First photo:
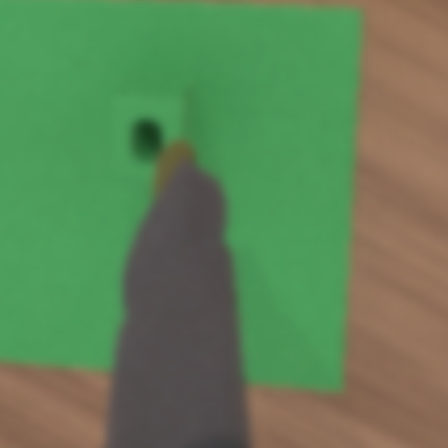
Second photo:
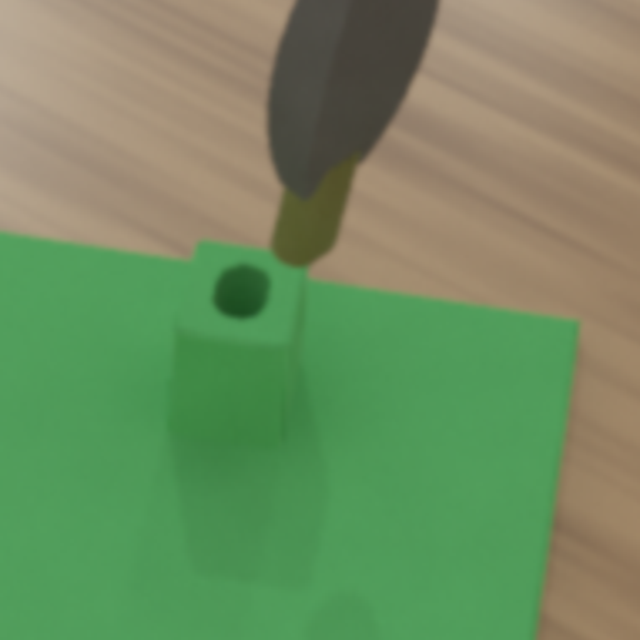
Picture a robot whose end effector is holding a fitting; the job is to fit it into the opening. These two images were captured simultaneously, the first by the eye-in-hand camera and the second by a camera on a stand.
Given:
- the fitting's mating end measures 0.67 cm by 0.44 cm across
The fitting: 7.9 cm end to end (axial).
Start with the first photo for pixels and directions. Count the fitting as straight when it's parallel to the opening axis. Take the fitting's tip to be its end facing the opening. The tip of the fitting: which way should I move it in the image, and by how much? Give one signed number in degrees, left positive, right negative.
-7°
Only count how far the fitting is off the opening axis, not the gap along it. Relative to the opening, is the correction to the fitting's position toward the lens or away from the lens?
Away from the lens
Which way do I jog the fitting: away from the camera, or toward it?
away
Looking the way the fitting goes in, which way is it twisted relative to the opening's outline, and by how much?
Clockwise, 32°
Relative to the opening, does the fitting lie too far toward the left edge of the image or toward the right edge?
It lies too far toward the right edge.
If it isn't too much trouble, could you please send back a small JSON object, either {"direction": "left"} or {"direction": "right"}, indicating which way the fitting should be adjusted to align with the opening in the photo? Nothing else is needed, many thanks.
{"direction": "left"}
